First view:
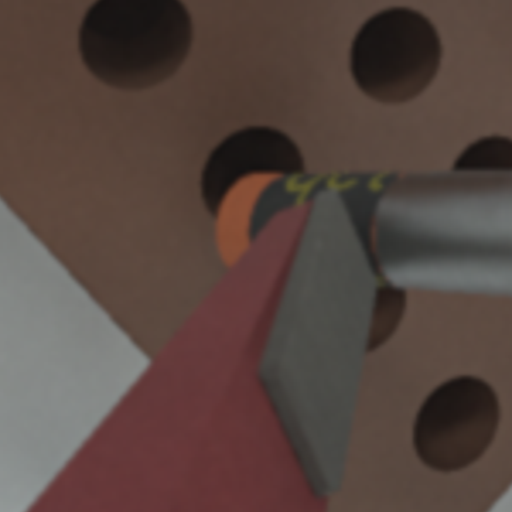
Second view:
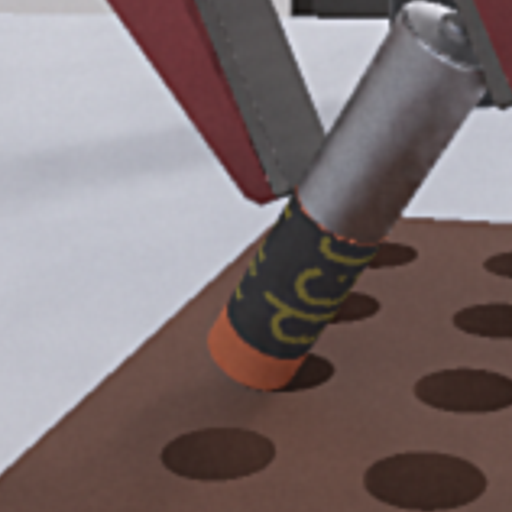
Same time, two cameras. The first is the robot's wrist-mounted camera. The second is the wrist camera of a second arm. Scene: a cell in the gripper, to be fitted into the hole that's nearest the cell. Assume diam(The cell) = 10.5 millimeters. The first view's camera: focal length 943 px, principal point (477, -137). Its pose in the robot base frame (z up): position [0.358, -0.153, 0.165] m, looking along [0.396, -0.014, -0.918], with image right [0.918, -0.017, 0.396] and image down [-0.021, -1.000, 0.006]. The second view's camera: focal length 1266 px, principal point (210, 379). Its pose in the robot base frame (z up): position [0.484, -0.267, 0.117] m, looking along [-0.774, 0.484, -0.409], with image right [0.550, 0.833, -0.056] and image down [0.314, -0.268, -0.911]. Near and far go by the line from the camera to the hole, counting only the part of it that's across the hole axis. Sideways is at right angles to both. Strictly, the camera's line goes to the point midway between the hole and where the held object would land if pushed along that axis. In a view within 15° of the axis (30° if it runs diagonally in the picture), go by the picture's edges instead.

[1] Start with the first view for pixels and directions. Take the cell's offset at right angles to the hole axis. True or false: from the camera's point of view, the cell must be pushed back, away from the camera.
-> False
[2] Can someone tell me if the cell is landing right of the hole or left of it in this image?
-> It's landing left of it.
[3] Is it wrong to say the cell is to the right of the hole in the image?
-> Yes
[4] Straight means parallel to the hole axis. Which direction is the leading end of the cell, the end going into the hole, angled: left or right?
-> left
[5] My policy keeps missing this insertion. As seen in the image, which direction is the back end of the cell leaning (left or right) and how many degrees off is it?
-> Right, 33 degrees
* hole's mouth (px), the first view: (253, 177)
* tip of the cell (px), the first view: (252, 224)
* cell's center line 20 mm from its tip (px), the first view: (388, 228)
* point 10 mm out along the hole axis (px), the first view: (270, 207)
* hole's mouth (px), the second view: (284, 370)
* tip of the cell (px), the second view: (249, 356)
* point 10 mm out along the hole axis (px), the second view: (281, 288)
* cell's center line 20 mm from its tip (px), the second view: (331, 227)
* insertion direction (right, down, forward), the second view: [0.06, 0.91, 0.41]
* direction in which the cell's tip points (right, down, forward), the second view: [-0.40, 0.65, 0.65]
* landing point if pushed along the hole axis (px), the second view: (250, 378)
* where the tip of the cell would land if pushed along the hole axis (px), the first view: (248, 215)
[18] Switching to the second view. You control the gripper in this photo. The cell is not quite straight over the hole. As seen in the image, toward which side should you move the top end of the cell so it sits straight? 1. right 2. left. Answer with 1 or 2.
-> 2
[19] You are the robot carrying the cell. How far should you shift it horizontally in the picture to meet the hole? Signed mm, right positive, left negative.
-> +4 mm
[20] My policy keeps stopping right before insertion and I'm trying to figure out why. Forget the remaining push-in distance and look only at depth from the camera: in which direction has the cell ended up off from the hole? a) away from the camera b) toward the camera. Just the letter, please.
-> b
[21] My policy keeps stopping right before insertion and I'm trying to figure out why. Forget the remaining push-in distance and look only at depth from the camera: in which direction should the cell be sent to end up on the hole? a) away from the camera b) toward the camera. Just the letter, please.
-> a
